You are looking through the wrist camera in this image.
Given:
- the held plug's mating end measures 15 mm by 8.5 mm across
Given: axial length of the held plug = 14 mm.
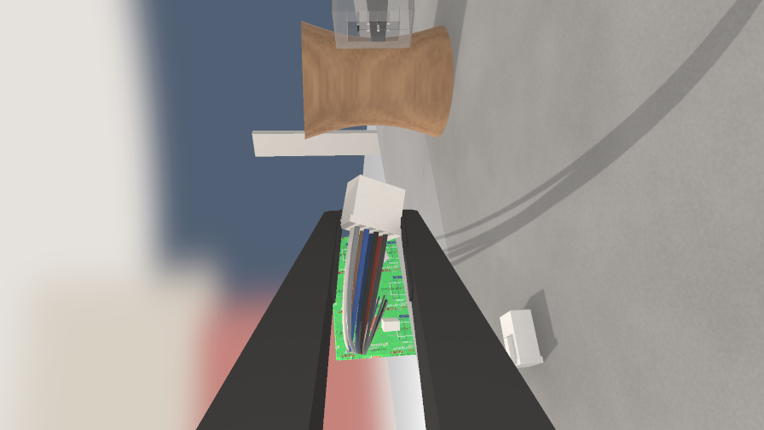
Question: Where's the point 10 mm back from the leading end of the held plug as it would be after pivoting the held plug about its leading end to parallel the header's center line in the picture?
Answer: (377, 217)

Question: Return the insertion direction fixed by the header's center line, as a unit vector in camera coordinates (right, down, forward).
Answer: [-0.02, -0.96, 0.28]

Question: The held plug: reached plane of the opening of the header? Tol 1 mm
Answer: no

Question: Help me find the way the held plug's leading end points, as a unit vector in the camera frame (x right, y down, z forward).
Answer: [0.15, -0.95, 0.29]

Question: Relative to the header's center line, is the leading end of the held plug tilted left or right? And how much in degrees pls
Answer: 9° right

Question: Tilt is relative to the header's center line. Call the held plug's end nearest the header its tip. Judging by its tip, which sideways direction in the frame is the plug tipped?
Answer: Right

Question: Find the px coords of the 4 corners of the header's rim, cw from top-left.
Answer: (346, 21), (400, 21), (398, 41), (347, 41)

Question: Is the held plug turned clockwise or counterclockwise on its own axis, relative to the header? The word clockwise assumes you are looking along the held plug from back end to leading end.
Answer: clockwise

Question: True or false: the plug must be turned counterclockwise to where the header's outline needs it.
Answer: True

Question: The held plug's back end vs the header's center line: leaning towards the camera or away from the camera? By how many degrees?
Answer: 1° towards

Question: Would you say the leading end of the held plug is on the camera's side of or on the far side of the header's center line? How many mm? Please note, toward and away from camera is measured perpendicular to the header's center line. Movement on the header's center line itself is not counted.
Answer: 11.7 mm to the far side

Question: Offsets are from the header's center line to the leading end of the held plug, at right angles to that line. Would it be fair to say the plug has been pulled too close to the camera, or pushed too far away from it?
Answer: pushed

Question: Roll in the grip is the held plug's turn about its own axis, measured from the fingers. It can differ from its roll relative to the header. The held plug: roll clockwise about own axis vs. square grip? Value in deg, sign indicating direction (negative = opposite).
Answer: 27

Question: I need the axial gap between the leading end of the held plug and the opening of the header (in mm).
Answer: 44.2

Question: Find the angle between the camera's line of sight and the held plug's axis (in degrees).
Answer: 69

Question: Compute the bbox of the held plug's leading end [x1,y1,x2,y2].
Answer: [347, 173, 405, 195]

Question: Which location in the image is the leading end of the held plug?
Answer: (376, 185)

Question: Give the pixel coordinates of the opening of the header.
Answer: (373, 31)
